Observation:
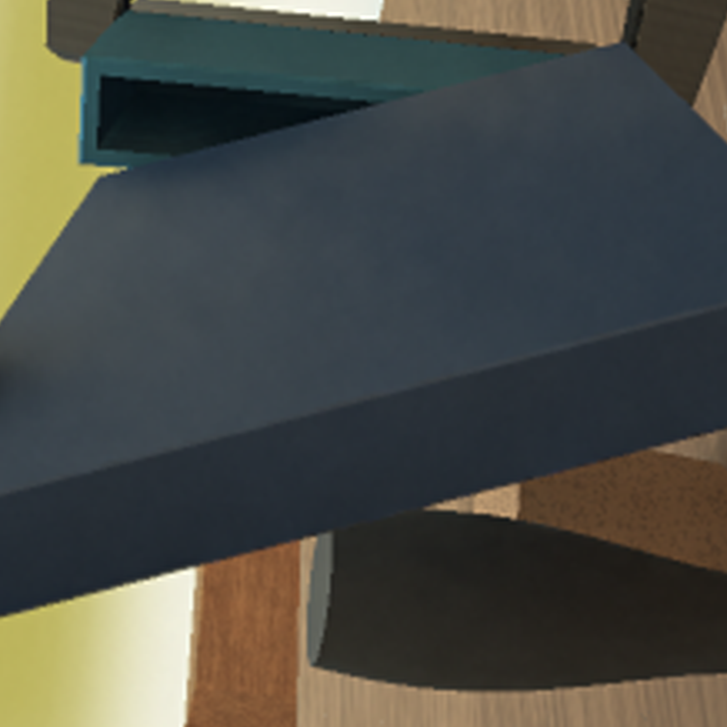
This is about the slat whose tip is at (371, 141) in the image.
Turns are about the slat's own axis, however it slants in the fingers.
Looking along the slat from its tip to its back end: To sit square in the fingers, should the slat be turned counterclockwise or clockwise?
Counterclockwise

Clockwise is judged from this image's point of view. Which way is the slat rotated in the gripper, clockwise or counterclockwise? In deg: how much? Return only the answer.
14° counterclockwise

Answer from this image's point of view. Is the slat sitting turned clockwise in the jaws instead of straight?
No

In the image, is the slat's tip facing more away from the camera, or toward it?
Away

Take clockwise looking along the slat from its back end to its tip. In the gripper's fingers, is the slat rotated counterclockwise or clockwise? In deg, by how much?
14° counterclockwise
